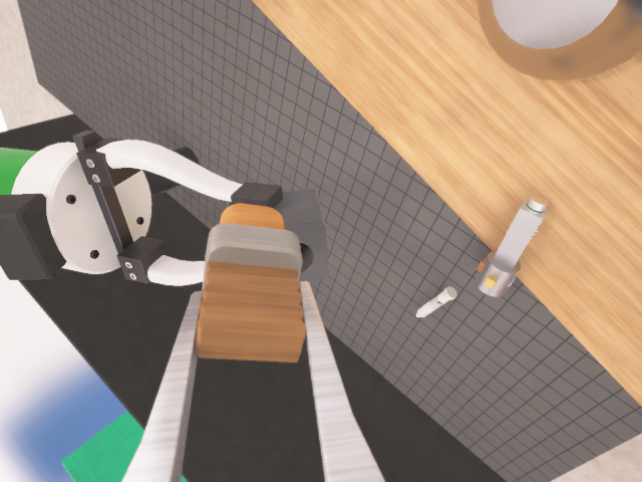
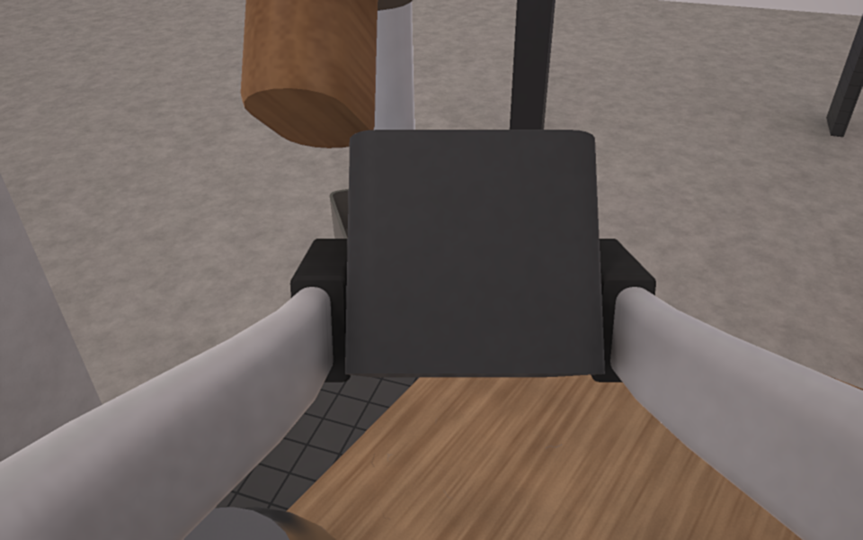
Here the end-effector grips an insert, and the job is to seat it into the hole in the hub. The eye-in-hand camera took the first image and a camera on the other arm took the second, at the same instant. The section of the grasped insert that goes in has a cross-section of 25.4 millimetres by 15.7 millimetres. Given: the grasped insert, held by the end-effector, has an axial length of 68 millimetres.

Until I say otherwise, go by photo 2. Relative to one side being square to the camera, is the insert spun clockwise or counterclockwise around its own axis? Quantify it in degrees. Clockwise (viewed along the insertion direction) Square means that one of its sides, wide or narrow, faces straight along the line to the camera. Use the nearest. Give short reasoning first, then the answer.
Across its tip, its midline runs from [266, 126] to [357, 116]
Square to the camera, that would run from [260, 117] to [360, 125]
So it's rolled about 26° clockwise
=> 26 deg clockwise
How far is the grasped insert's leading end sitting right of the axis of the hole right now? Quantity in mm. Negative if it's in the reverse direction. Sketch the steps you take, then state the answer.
Tip at [311, 121], hole at [479, 184]
Gap along the axis ≈ 6.6 mm
Pushed straight in, it lands at [309, 164]
Its miss has a component of 169.7 px left
Scale that way ≈ 6.38 px/mm
Offset = 169.7 / 6.38 = 26.6 mm
=> -26.6
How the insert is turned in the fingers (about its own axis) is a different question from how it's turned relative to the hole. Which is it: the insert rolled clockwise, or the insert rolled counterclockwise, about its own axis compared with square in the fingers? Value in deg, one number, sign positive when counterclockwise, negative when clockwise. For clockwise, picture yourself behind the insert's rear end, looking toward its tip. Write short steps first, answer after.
Across its tip, its midline runs from [266, 126] to [357, 116]
Square in the fingers, that would run from [262, 121] to [360, 121]
So it's rolled about 13° clockwise
=> -13
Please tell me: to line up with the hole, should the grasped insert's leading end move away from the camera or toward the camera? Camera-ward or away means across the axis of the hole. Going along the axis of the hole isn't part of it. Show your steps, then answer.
Photo 2: tip at [311, 121], hole at [479, 184]
Photo 1: tip at [252, 221], hole at [284, 260]
Let g be the gap along the axis, d the offset away from photo 2's camera, and s the offset to the right in photo 2
s ≈ -26.6 mm
In photo 2 it looks 9.9 mm out along the axis: 0.96 g - 0.28 d - 0.03 s = 9.9
In photo 1 it looks -11.3 mm across the axis (right is positive): 1.0 d + 0.07 s = -11.3
Solving: g = 6.7 mm, d = -9.4 mm
=> away
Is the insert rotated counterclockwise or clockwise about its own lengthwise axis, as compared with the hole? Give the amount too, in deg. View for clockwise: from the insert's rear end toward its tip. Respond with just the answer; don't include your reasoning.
16 deg clockwise
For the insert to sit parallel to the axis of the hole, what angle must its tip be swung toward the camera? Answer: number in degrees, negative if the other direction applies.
0
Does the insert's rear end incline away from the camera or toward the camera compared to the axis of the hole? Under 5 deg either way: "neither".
neither
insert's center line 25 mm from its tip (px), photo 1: [252, 256]
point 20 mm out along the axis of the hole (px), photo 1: [287, 288]
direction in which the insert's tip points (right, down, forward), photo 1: [-0.13, -0.54, 0.83]
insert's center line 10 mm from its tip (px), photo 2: [313, 59]
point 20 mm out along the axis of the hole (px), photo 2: [478, 69]
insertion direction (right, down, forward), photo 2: [0.00, 0.99, -0.16]
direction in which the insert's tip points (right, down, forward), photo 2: [-0.01, 0.99, -0.16]
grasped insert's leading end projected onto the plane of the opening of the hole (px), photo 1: [252, 213]
